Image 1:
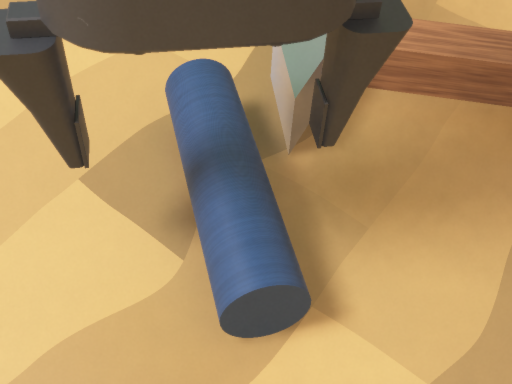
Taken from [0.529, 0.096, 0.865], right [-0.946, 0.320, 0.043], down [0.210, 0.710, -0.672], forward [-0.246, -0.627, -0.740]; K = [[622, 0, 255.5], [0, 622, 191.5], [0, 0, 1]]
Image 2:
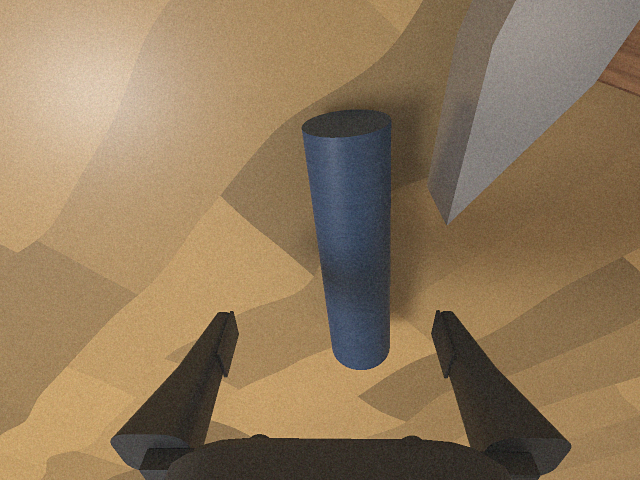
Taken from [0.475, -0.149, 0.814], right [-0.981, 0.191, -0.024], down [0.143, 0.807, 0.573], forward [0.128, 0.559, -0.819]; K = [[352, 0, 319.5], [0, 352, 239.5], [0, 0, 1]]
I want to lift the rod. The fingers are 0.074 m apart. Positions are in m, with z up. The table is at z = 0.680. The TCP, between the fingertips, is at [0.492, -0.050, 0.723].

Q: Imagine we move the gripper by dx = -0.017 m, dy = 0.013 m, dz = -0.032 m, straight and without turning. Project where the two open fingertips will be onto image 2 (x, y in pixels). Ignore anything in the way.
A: [295, 284] and [454, 283]

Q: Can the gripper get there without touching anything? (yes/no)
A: yes

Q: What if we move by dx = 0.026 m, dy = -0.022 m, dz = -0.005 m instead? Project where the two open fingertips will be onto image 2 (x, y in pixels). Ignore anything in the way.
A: [152, 279] and [355, 278]

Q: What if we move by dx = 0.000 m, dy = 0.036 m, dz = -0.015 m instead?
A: [268, 349] and [426, 349]
